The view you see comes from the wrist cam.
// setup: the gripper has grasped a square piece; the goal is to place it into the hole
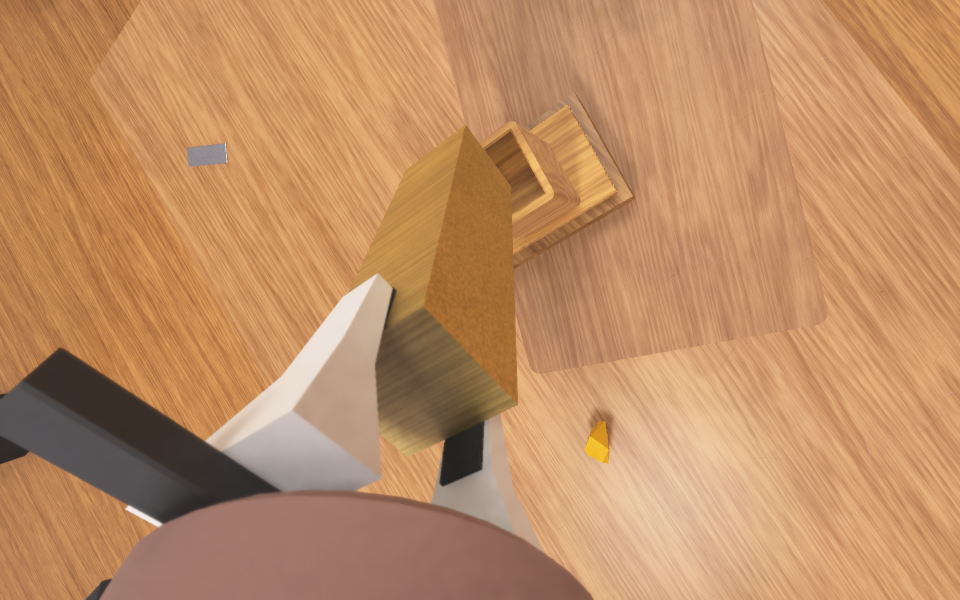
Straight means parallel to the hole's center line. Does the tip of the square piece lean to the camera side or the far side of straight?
It leans to the far side, by 25°.
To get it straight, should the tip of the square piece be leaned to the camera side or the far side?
Lean it 25° to the camera side.
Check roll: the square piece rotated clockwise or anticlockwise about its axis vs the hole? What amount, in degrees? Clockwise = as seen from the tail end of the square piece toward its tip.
Anticlockwise, 1°
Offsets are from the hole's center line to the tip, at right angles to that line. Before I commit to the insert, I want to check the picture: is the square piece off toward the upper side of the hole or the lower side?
It's off toward the lower side in the picture.
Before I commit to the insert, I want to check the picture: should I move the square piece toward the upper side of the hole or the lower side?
Move it toward the upper side in the picture.
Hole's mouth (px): (497,181)
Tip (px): (458,178)
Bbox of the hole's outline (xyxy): [453, 130, 544, 230]
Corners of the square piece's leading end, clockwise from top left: (405,169), (465,124), (510,186), (452,225)
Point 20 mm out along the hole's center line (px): (484,178)
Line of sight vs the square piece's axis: 21°
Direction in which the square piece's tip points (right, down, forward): [0.04, -0.56, 0.82]
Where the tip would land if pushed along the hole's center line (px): (496,186)
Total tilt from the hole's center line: 32°
